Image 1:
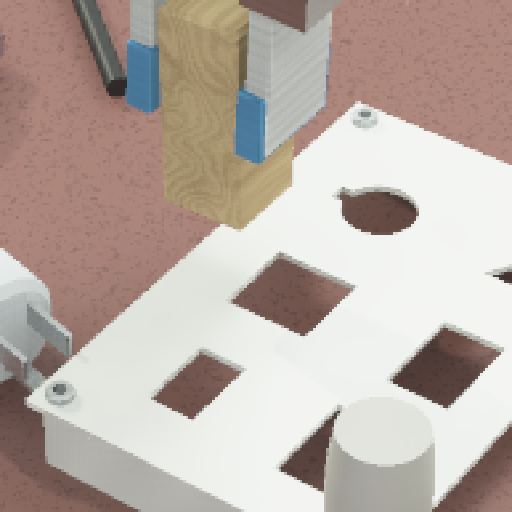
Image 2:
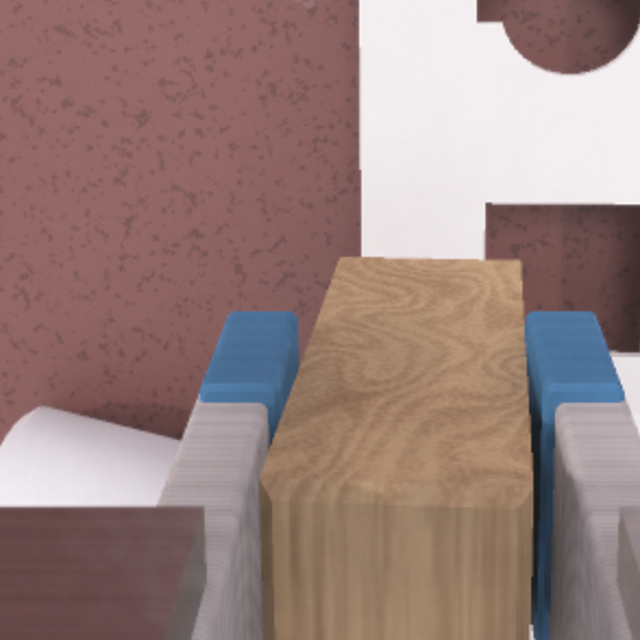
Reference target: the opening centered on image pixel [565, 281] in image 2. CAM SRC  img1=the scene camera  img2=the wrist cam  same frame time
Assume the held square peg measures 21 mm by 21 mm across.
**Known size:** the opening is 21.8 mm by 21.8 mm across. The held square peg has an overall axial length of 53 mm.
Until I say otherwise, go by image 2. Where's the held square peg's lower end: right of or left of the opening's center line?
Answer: Left

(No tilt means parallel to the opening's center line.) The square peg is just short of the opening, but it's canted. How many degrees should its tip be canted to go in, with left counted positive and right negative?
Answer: +2.1°

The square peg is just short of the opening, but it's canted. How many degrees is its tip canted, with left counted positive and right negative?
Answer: -2.1°

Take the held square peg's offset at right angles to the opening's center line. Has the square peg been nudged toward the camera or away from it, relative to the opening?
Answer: Toward it

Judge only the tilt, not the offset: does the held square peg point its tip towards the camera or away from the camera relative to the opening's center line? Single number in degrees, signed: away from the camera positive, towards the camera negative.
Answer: +0.3
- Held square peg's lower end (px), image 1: (229, 195)
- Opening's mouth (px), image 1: (291, 293)
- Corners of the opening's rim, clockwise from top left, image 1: (225, 300), (279, 251), (357, 286), (304, 337)
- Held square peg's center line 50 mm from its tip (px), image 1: (225, 8)
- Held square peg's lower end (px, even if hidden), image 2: (430, 339)
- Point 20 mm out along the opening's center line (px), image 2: (580, 341)
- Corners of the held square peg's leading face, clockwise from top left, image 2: (351, 262), (510, 266), (507, 413), (353, 409)
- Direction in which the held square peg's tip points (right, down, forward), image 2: [0.07, -0.21, 0.98]
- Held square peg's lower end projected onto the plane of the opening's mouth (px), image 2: (432, 279)
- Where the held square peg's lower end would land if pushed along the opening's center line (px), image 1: (227, 264)
